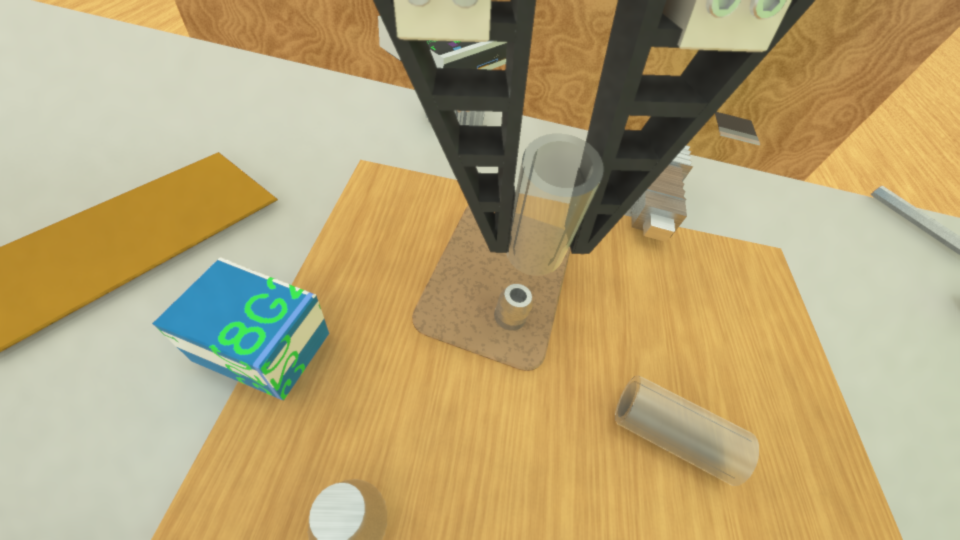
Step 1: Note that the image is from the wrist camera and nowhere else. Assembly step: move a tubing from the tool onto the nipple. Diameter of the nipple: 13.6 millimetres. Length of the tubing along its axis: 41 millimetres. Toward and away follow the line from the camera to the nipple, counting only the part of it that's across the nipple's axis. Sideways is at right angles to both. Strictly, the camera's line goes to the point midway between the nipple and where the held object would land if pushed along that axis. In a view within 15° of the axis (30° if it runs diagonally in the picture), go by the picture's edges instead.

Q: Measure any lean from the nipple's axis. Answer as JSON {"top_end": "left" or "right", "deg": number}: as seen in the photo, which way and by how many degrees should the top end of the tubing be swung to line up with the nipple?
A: {"top_end": "right", "deg": 2}

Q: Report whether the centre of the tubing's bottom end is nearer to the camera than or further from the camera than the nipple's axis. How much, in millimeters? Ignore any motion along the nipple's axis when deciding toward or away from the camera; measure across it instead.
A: Nearer, 2.3 mm

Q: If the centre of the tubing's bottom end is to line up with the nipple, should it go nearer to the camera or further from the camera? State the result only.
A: Further

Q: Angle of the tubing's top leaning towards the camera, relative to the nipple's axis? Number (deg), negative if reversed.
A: 12

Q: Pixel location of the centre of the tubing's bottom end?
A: (534, 249)

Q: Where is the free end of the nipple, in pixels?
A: (518, 295)

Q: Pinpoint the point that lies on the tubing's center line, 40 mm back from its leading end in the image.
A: (562, 165)

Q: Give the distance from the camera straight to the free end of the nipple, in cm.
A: 15.4 cm

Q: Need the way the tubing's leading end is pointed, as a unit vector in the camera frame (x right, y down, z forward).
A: [-0.04, 0.45, 0.89]

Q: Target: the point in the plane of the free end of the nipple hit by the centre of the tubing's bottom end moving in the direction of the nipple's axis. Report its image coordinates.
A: (515, 299)
